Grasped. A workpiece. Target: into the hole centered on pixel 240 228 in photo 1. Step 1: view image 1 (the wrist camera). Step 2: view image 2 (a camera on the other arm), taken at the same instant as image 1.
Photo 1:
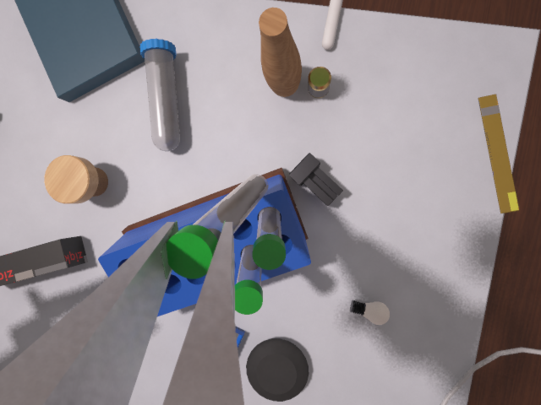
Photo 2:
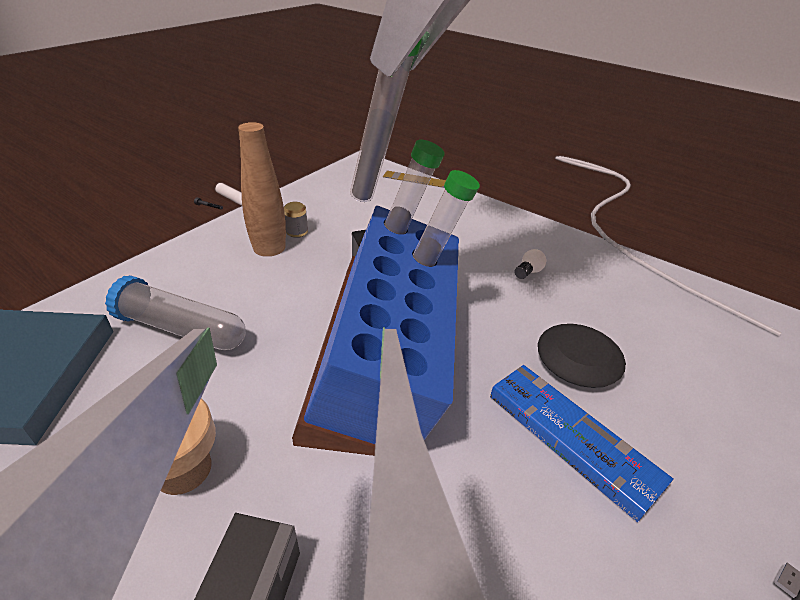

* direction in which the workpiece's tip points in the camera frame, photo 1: [0.20, -0.29, 0.94]
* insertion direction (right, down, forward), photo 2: [-0.35, 0.69, 0.63]
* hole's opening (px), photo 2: [391, 244]

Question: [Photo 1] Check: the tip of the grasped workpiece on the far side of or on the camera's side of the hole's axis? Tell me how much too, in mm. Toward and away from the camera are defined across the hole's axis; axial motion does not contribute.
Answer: 41.9 mm to the camera's side

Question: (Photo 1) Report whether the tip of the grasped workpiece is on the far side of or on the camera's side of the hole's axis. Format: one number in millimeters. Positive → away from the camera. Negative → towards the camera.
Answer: -41.9
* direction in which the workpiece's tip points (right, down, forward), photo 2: [-0.26, 0.59, 0.77]
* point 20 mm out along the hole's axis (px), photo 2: [401, 222]
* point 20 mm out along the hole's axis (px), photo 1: [238, 238]
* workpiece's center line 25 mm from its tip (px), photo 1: [248, 194]
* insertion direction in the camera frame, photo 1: [0.00, -0.30, 0.95]
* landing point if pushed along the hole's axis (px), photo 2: [356, 208]
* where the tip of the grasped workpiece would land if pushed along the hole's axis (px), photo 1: [257, 181]

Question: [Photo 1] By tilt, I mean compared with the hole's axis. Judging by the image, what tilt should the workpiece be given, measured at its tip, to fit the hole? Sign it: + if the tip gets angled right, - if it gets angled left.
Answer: -11°

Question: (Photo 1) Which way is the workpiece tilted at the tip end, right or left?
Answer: Right
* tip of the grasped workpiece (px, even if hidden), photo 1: [257, 185]
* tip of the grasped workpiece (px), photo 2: [361, 194]
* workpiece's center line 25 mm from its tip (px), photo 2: [368, 167]
